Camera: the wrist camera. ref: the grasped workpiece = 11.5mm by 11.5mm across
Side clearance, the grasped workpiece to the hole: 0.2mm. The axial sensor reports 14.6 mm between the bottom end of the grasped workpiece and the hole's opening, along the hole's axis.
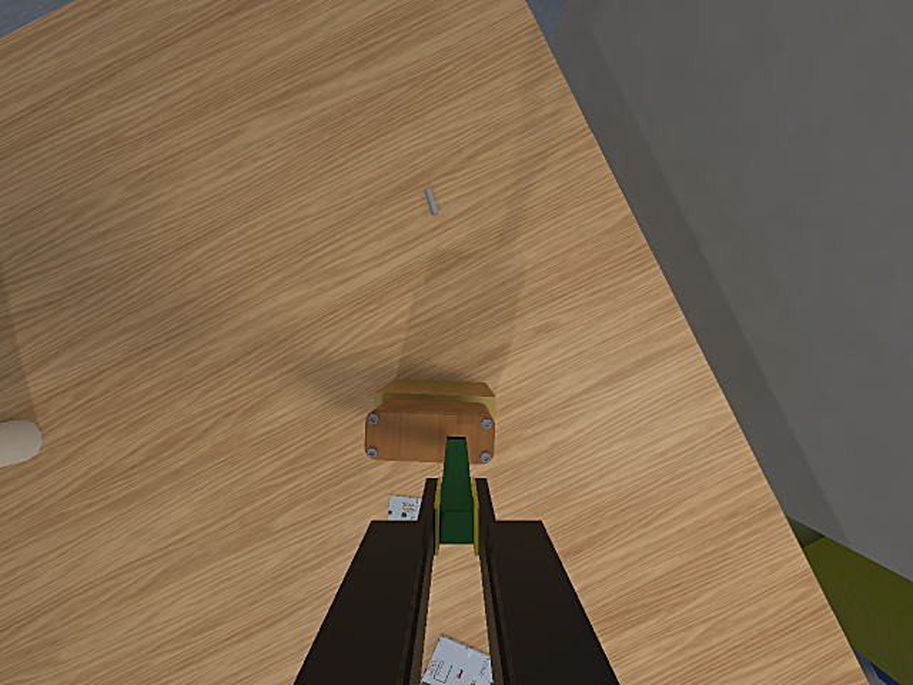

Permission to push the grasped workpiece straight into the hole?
Not yet. Roll the grasped workpiece 2° clockwise, as seen from its tail end. Move the grasped workpiece 3.0 mm away from the camera. Then guide it straight in.
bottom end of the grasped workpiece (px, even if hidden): [456, 448]
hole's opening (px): [455, 446]
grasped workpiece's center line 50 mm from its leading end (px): [456, 487]
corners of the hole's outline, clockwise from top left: [446, 436], [465, 436], [464, 456], [445, 455]
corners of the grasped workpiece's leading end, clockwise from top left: [447, 439], [465, 439], [465, 457], [447, 457]
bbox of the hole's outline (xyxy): [445, 436, 465, 456]
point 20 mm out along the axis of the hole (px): [455, 457]
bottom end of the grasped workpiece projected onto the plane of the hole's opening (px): [456, 441]
